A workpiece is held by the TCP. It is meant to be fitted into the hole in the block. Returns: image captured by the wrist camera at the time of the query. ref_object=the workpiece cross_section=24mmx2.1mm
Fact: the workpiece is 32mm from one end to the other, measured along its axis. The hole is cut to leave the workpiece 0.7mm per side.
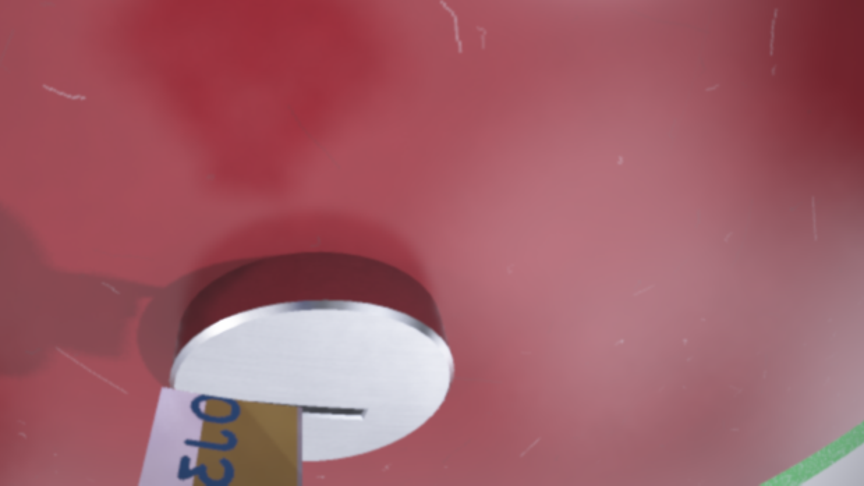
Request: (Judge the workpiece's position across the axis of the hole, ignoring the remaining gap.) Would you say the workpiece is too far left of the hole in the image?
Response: Yes
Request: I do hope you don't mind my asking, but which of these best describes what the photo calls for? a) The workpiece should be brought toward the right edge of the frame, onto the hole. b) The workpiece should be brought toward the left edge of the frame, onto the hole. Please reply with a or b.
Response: a
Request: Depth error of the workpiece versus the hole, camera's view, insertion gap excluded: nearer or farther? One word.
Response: nearer
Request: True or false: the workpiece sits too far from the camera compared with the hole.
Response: False
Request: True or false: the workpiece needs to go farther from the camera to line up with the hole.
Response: True
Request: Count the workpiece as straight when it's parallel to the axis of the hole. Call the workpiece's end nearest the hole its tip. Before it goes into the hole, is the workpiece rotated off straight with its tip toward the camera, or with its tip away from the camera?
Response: It's rotated with its tip away from the camera.
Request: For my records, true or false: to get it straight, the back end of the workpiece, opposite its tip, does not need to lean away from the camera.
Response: False
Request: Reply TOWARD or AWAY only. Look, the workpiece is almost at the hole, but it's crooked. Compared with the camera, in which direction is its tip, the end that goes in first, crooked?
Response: AWAY
